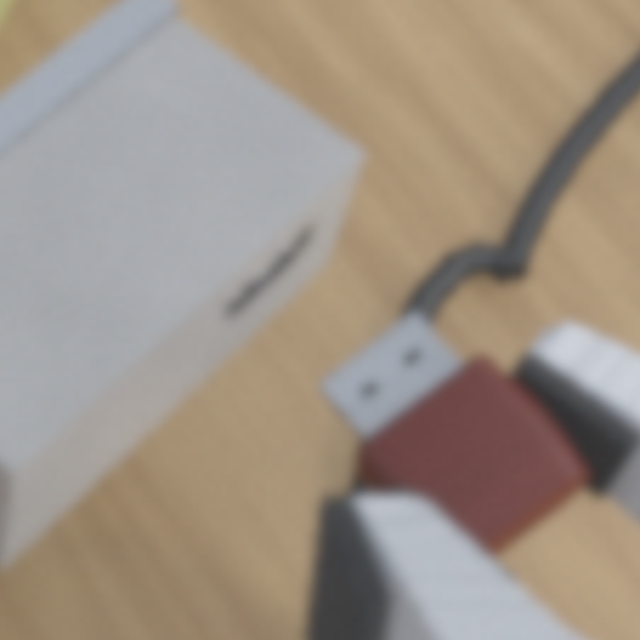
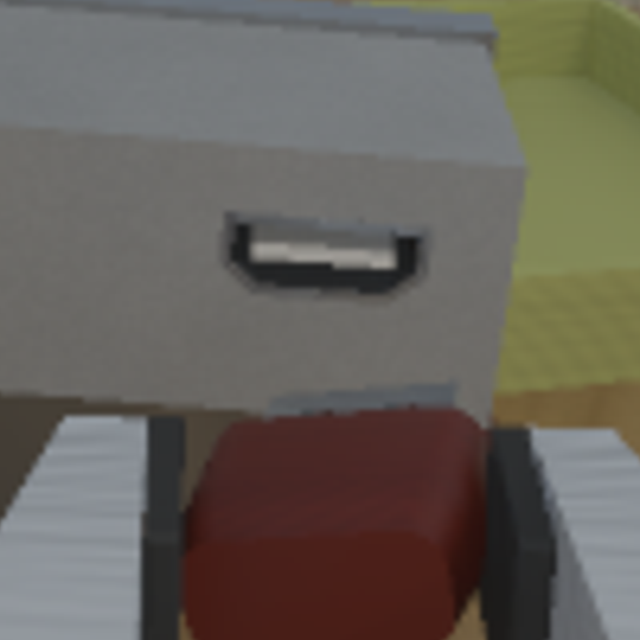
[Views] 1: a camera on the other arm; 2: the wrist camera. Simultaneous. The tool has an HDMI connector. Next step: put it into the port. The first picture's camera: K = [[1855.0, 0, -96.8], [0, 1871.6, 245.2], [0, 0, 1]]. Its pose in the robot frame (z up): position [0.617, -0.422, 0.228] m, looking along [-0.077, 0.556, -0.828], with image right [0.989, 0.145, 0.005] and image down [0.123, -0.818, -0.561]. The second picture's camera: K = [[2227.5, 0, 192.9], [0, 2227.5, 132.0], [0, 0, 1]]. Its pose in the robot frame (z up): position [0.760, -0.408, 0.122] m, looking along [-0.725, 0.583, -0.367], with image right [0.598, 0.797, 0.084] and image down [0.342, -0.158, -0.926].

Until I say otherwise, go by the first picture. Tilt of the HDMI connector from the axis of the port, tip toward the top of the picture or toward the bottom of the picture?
Up
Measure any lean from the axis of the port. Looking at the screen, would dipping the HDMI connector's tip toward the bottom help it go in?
Yes
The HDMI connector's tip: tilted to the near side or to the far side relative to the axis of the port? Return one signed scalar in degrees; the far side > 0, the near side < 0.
7
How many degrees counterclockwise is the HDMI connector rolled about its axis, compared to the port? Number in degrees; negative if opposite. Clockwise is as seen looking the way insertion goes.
16
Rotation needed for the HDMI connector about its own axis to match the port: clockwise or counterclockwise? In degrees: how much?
Clockwise, 16°
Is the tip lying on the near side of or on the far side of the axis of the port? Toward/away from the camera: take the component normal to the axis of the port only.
Far side
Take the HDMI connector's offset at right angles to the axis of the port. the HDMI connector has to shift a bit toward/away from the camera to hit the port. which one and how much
toward, 7.2 mm
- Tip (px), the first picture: (366, 354)
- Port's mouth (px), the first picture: (269, 273)
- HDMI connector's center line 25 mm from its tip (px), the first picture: (516, 518)
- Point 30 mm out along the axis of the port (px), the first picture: (483, 439)
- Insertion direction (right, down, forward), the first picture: [-0.70, -0.59, 0.40]
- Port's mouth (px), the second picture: (324, 259)
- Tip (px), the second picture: (370, 414)
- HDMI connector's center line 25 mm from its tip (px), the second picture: (317, 587)
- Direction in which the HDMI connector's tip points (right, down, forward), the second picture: [0.21, -0.33, 0.92]
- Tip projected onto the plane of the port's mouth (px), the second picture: (359, 335)
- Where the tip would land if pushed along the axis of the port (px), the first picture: (278, 286)
